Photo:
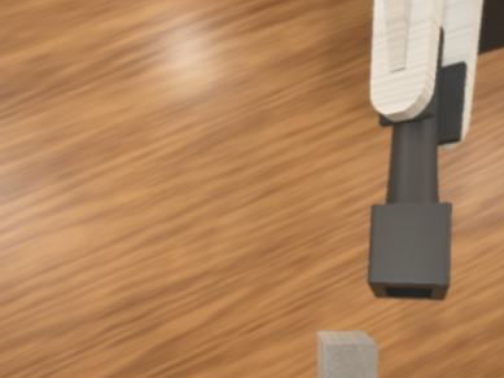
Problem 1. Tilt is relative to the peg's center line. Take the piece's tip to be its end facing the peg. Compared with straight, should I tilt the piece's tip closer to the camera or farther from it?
Farther from the camera.

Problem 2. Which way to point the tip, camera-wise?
Away from the camera.

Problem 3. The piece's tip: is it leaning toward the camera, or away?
toward

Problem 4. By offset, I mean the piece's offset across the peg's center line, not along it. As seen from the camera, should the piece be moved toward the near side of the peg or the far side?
near

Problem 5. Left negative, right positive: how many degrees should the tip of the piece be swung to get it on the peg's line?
2°

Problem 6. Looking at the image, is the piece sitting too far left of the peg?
No

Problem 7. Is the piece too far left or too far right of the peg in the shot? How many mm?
Right, 11 mm

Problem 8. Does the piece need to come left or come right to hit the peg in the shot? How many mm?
Left, 11 mm
